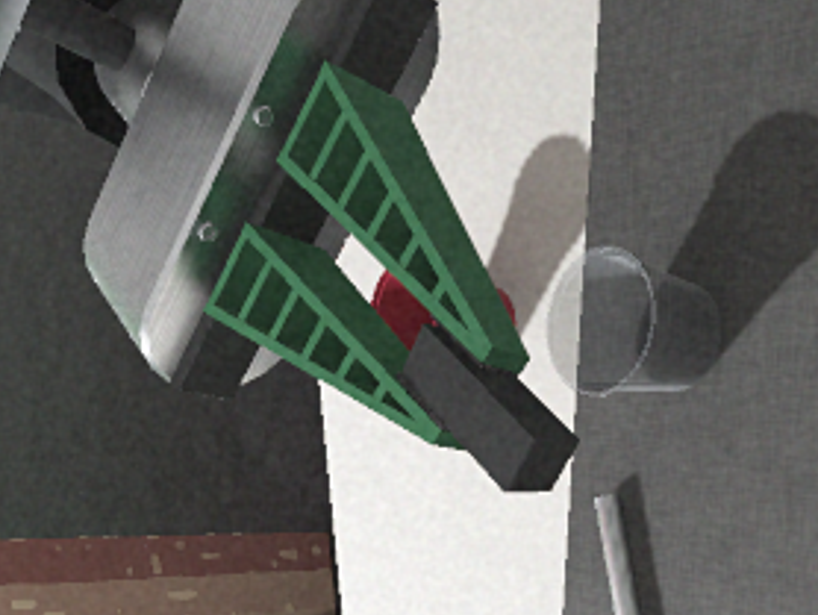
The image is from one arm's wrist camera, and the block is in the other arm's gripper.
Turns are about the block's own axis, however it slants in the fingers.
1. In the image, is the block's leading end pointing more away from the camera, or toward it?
toward

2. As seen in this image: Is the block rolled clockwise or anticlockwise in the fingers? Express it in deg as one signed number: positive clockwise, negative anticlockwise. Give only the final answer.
-8
